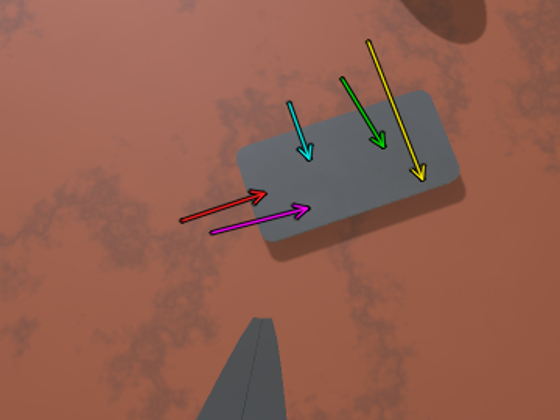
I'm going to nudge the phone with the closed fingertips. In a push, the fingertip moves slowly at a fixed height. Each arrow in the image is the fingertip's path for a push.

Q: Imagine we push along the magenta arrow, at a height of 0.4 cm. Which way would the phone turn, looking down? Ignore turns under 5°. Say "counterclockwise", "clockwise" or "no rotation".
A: counterclockwise
